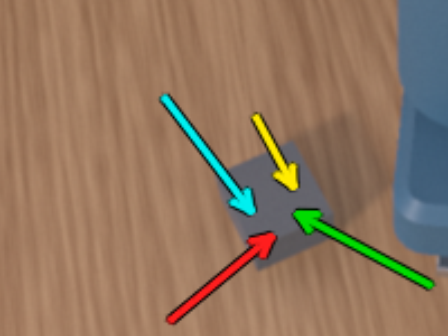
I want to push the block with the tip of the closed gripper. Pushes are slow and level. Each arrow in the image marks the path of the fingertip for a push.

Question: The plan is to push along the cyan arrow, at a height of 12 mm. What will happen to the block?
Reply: It slides, and turns counterclockwise by about 45° (seen from above).
